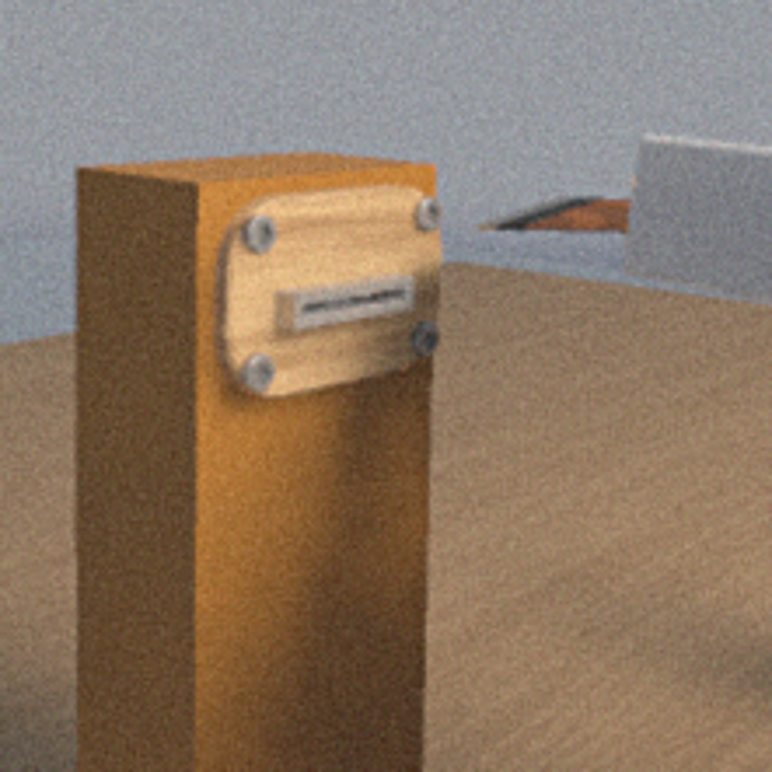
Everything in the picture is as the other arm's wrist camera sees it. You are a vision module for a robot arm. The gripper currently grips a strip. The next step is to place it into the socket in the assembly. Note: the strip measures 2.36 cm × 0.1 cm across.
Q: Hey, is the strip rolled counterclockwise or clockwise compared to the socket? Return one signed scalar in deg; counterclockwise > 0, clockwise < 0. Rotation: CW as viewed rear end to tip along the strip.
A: 7
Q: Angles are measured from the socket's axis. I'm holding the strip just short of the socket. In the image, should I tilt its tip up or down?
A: Up
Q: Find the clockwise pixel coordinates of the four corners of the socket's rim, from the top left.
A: (304, 305), (406, 288), (406, 299), (303, 316)
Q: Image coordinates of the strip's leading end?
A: (518, 213)
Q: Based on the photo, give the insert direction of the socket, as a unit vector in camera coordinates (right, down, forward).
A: [-0.70, -0.09, 0.71]
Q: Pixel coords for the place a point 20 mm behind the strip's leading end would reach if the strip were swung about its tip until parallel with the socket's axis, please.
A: (614, 225)
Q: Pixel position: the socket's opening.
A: (357, 302)
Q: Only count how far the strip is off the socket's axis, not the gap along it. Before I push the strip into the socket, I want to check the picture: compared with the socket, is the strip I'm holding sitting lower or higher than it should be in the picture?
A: higher
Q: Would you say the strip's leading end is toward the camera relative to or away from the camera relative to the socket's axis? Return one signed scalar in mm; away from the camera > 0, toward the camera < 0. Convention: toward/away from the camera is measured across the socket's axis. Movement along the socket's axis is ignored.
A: 25
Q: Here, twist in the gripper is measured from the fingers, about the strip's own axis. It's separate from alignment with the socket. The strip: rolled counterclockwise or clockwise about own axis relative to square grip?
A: counterclockwise
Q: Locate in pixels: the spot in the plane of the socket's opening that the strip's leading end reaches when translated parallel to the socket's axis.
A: (470, 207)
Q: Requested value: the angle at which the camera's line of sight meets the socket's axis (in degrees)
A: 46°
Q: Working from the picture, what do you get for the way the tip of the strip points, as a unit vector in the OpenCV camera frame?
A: [-0.72, 0.00, 0.69]
